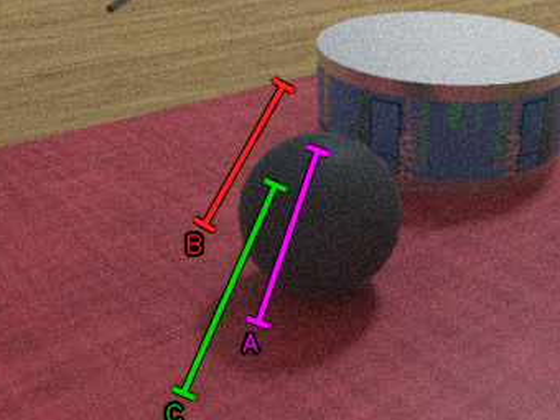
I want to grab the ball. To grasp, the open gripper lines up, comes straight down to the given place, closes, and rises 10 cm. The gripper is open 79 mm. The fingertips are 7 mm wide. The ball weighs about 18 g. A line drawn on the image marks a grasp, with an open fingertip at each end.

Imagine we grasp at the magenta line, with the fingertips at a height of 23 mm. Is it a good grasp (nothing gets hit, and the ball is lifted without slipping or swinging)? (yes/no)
yes
